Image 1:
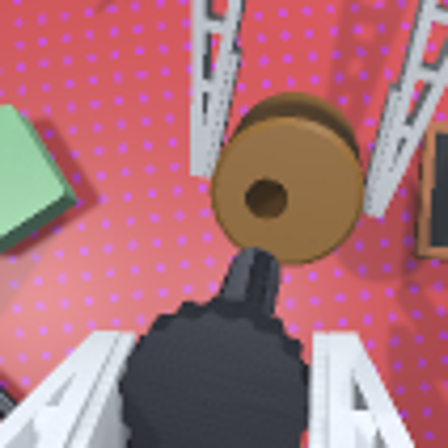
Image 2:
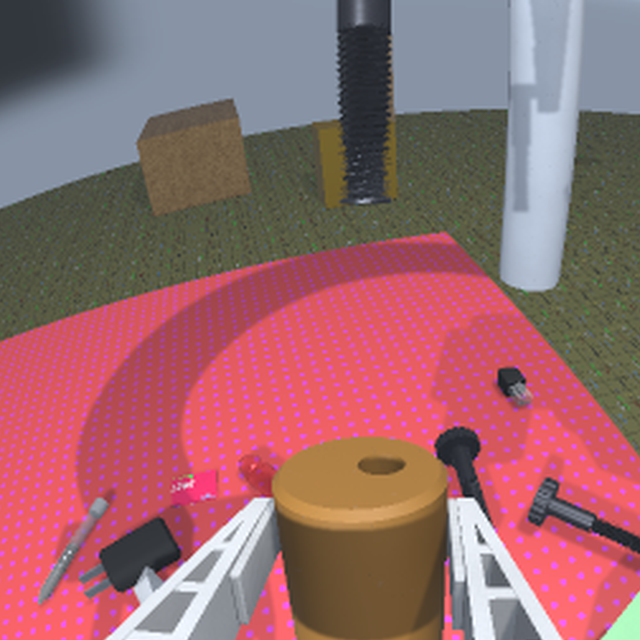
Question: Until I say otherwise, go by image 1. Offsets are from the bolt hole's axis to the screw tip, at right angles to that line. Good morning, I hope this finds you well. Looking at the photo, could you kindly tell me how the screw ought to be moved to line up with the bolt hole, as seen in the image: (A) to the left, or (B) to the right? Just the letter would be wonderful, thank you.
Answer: A

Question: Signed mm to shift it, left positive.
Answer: 1.5 mm

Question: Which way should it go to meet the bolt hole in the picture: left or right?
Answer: Left

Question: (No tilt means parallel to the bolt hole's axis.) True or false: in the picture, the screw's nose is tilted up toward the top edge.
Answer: False

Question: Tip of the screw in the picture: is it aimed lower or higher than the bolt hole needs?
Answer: lower

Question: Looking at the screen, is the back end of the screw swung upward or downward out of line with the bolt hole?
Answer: upward
